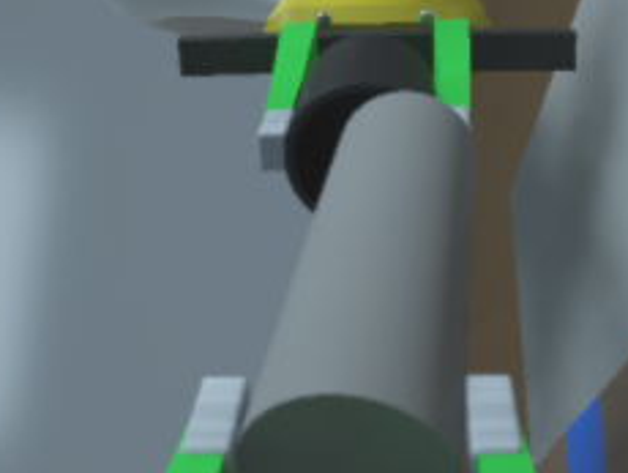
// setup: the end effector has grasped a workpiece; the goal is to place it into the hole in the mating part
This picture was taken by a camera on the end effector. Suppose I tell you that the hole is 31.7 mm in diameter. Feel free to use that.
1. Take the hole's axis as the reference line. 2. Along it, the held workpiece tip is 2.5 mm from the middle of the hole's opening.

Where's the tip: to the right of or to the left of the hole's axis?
right

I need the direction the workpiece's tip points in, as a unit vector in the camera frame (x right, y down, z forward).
[0.09, -0.49, 0.86]

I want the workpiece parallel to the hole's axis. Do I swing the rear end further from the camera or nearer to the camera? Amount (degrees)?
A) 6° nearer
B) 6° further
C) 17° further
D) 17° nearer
A

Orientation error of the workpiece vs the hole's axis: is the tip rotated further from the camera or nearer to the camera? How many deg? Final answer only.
nearer, 6°

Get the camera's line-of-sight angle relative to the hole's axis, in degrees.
21°

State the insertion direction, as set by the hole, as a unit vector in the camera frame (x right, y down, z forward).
[0.01, -0.41, 0.91]

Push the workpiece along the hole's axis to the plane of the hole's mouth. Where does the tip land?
[408, 151]

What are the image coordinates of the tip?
[408, 155]

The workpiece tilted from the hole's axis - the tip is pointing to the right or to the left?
right

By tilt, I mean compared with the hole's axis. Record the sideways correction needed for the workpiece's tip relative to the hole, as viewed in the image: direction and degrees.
Left, 5°

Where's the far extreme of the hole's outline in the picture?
[360, 222]

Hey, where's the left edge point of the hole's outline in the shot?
[293, 155]

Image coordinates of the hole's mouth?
[362, 159]

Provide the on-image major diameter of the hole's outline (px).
140 px

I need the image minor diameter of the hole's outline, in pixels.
130 px

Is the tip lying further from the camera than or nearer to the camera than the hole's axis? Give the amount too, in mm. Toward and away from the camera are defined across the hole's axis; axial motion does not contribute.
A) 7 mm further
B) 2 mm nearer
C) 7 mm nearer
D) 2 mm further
B

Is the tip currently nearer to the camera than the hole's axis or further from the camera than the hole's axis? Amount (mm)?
nearer, 2 mm
